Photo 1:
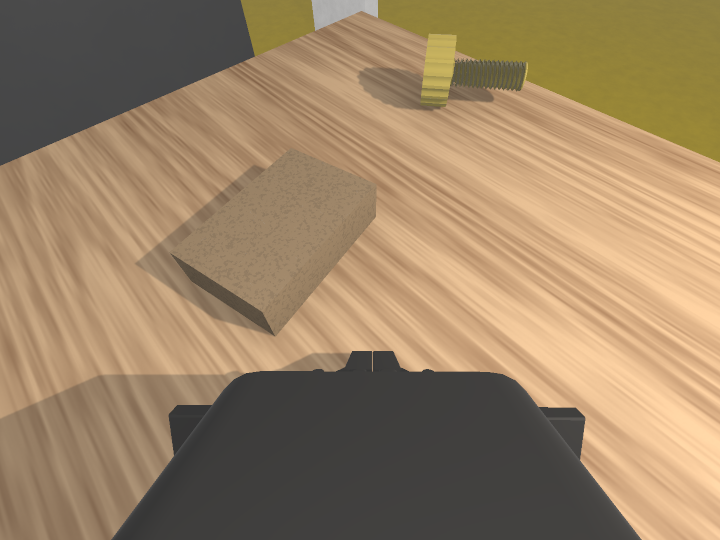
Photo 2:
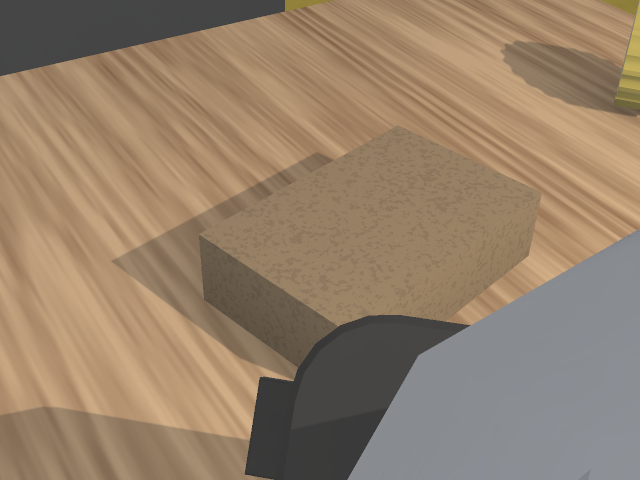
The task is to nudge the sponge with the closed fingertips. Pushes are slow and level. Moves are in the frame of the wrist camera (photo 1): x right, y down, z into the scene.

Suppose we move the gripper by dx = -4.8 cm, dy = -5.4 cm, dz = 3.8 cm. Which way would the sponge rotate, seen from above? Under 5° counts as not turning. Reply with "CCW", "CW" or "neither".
CW

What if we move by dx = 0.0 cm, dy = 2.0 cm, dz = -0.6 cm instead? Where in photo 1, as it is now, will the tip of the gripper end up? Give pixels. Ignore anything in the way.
(373, 411)

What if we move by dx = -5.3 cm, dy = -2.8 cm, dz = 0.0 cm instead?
(252, 298)

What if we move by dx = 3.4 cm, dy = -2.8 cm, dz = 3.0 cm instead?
(435, 292)

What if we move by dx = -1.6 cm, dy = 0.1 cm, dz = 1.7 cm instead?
(338, 353)

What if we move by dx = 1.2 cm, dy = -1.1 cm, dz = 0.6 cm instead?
(398, 333)
